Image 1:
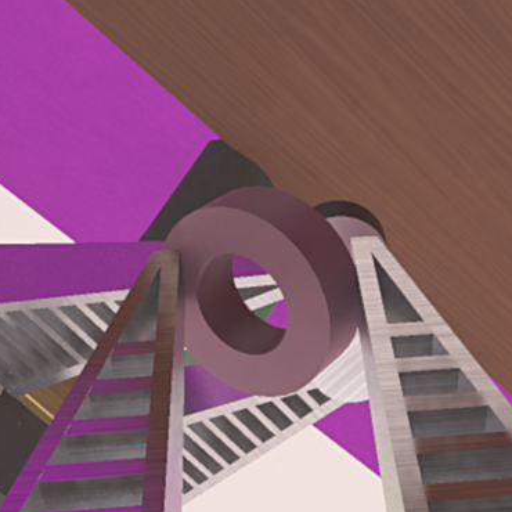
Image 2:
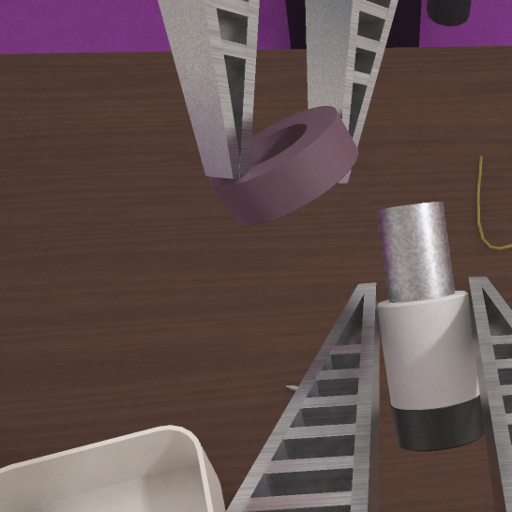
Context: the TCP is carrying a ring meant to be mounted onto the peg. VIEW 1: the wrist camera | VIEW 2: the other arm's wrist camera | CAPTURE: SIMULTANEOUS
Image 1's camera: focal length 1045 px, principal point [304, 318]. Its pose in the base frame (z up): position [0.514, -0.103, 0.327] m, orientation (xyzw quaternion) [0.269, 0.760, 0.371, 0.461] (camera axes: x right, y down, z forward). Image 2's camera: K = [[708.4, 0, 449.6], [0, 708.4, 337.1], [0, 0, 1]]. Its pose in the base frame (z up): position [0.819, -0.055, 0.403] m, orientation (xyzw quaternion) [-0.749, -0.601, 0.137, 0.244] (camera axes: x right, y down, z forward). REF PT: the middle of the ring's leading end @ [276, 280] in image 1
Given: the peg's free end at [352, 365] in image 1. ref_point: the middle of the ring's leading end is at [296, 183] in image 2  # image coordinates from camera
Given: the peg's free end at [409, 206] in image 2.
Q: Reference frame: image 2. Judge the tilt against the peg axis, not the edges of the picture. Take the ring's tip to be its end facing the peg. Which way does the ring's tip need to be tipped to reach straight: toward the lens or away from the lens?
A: Toward the lens, by 26.0°.
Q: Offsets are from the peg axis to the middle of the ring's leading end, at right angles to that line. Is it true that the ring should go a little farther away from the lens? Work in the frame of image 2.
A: No
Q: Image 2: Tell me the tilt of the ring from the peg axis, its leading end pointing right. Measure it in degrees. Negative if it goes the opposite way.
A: 20.7
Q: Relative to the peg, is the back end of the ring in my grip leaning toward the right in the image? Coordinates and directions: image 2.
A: No
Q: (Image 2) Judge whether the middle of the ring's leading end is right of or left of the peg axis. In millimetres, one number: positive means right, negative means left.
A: -27
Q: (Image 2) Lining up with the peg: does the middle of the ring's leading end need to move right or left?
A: right
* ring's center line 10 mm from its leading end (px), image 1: [244, 302]
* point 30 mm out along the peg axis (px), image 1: [362, 451]
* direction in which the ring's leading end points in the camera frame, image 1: [0.52, -0.41, 0.75]
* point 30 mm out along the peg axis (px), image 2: [392, 84]
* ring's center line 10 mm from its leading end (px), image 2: [275, 149]
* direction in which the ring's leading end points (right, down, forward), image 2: [0.41, 0.72, 0.56]
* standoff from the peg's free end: 10 mm
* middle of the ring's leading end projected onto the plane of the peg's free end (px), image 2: [303, 221]
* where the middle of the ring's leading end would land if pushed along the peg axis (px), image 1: [276, 258]
